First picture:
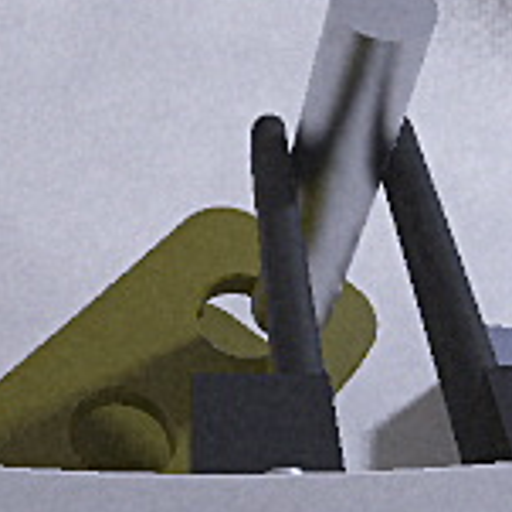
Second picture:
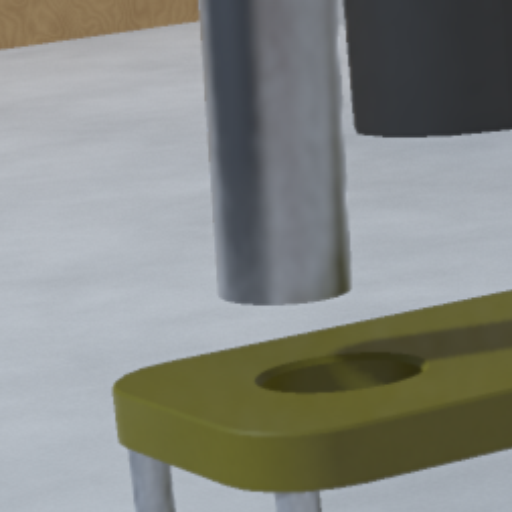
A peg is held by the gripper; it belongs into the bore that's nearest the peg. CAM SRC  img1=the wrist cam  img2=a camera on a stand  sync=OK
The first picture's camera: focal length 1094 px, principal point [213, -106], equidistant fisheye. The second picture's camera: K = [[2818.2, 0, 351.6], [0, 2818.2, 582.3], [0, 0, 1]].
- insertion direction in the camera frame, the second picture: [0.10, 0.95, 0.29]
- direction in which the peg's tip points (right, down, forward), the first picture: [-0.12, 0.80, 0.59]
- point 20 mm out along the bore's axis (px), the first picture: [262, 261]
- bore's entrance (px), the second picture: [341, 372]
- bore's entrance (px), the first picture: [243, 315]
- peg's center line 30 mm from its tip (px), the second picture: [270, 37]
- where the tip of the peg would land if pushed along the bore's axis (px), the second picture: [292, 366]
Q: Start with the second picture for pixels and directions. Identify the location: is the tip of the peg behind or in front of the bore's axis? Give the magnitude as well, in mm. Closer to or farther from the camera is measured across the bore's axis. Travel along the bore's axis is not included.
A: behind, 6.2 mm
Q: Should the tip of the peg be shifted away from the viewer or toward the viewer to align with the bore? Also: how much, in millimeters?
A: toward, 6.2 mm
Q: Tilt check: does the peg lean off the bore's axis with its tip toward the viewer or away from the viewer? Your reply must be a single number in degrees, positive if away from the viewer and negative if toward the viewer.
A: 1
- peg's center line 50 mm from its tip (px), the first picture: [342, 147]
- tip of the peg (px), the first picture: [290, 308]
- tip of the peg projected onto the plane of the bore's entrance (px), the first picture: [280, 332]
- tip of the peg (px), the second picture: [285, 290]
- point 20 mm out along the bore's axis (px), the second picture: [324, 204]
